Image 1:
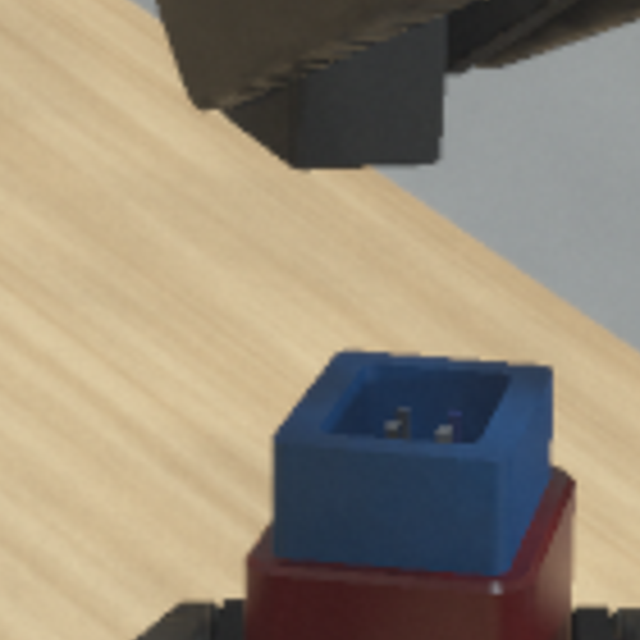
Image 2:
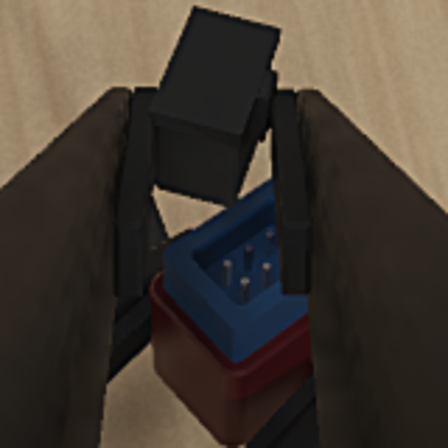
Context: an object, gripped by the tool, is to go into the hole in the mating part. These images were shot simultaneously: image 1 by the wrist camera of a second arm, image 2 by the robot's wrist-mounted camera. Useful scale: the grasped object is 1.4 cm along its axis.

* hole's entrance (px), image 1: (418, 402)
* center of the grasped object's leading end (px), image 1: (328, 139)
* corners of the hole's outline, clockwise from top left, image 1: (365, 362), (515, 374), (476, 445), (315, 432)
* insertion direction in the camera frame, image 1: [-0.06, 0.94, 0.35]
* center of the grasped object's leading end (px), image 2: (211, 153)
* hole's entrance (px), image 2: (258, 249)
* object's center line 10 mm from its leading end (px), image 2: (214, 94)
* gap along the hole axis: 0.016 m
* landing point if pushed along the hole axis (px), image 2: (209, 238)
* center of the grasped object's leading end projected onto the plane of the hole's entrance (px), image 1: (328, 414)

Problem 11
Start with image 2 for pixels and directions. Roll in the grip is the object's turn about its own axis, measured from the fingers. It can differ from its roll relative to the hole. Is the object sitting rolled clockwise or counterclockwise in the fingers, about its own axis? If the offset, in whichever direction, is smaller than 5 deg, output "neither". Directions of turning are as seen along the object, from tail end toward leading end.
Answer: clockwise

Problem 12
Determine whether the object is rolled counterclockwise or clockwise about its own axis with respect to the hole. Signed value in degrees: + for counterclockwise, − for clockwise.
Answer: 34

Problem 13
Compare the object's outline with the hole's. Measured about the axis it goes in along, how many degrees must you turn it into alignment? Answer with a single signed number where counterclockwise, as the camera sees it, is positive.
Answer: -34 degrees

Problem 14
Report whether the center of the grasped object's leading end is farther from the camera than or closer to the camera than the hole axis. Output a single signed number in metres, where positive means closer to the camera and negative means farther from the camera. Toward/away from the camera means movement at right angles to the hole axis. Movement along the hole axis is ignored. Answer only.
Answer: -0.001

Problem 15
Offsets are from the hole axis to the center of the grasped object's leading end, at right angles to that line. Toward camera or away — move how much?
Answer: 1 mm toward the camera.

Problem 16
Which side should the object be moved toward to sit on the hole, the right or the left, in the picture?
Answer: right

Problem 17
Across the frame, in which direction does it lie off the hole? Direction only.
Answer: left

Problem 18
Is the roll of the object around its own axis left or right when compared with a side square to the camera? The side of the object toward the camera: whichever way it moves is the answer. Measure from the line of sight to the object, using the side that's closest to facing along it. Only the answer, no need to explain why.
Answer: left

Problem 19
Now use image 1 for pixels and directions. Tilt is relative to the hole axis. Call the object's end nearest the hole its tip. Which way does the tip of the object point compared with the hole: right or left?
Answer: Left

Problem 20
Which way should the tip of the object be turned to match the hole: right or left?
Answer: Right
